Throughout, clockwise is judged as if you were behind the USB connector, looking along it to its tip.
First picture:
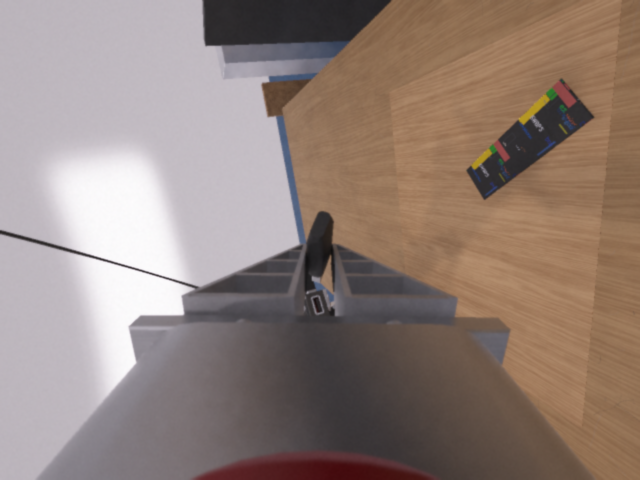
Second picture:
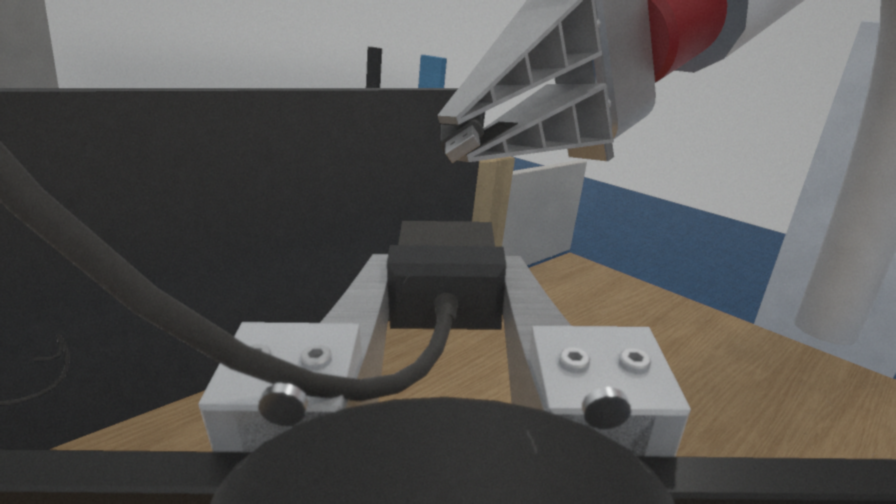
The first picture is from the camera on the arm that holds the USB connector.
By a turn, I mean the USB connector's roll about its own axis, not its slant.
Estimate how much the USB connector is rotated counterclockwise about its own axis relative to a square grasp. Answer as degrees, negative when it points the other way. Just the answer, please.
-19
